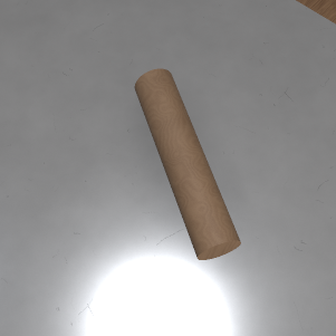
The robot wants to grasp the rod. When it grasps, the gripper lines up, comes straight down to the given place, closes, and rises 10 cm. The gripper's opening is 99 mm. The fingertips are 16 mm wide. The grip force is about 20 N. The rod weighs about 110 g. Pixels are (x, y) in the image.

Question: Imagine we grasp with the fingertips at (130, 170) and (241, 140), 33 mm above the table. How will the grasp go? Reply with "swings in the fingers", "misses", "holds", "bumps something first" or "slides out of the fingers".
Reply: slides out of the fingers
